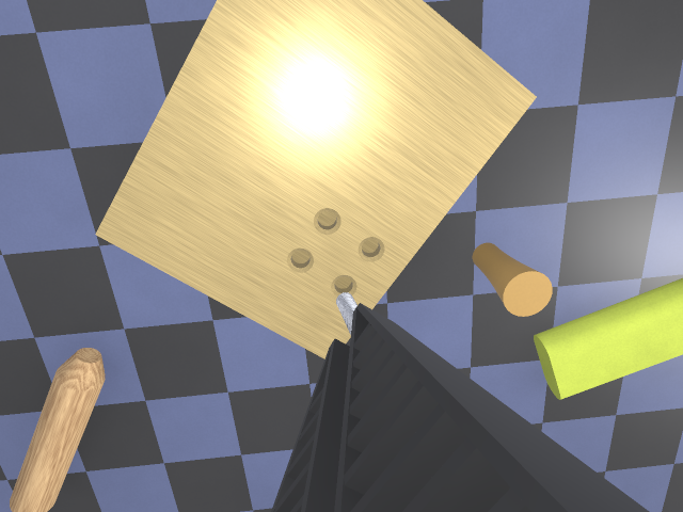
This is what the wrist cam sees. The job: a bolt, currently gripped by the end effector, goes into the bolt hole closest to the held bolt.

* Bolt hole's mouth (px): (343, 286)
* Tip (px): (344, 300)
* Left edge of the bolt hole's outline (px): (334, 288)
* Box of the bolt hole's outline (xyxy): [334, 278, 353, 295]
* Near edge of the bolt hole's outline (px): (342, 278)
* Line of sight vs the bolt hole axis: 24.9°
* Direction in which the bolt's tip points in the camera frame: [-0.21, -0.33, 0.92]
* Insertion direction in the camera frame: [-0.06, -0.35, 0.94]
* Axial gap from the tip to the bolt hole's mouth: 8.2 mm
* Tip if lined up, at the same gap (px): (345, 297)
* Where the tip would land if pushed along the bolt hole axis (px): (343, 289)

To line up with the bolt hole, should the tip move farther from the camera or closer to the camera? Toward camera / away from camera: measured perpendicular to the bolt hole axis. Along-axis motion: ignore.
Closer

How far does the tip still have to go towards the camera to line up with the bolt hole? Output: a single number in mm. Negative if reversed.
1.1

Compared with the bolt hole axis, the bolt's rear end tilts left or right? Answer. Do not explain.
Right

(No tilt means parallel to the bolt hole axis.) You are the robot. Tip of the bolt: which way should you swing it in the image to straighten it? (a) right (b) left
a
